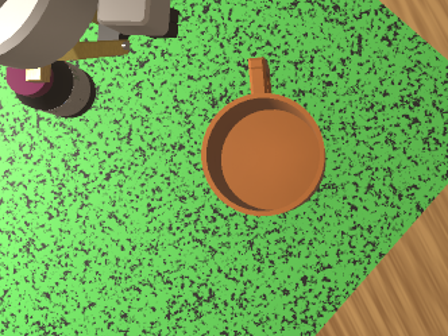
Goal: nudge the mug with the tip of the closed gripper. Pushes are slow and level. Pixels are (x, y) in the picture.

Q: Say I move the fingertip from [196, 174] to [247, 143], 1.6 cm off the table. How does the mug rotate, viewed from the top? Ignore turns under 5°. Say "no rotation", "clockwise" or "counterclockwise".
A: clockwise
